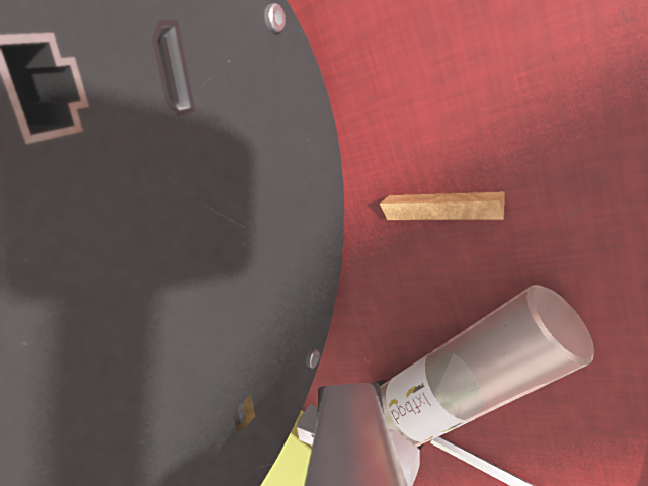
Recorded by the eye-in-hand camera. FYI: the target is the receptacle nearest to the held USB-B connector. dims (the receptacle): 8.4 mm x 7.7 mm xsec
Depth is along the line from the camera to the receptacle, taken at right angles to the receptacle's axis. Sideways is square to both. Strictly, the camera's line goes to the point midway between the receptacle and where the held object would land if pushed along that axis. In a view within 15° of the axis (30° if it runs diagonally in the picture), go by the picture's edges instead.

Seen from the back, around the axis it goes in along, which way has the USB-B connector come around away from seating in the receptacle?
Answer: Counterclockwise
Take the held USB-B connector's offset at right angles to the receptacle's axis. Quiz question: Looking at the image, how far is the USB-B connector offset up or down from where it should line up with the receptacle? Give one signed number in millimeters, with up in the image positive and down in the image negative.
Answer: +3.6 mm
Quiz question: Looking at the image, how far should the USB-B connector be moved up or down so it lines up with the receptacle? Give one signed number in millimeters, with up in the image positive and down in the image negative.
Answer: -3.6 mm
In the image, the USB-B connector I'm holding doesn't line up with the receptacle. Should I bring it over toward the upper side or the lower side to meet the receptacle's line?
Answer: lower
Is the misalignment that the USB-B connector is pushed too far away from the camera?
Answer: Yes
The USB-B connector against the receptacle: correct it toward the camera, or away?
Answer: toward the camera
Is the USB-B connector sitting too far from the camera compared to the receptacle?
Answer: Yes
